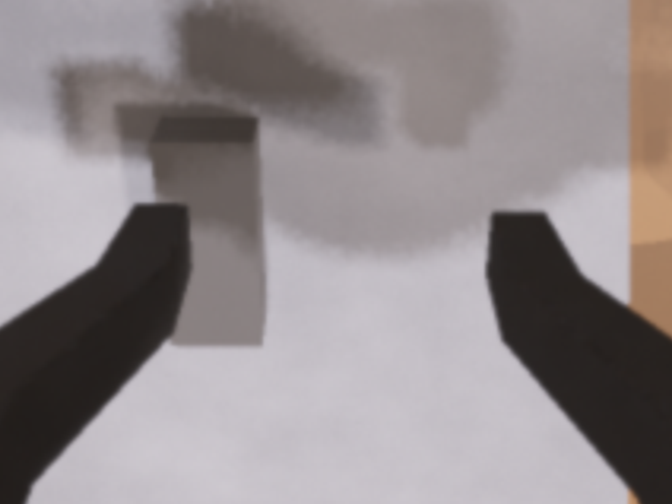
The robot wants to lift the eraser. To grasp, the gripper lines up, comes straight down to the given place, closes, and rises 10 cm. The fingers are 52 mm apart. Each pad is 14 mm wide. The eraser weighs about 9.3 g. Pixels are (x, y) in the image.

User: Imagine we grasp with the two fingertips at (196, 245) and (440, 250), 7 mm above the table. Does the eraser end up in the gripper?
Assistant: No.
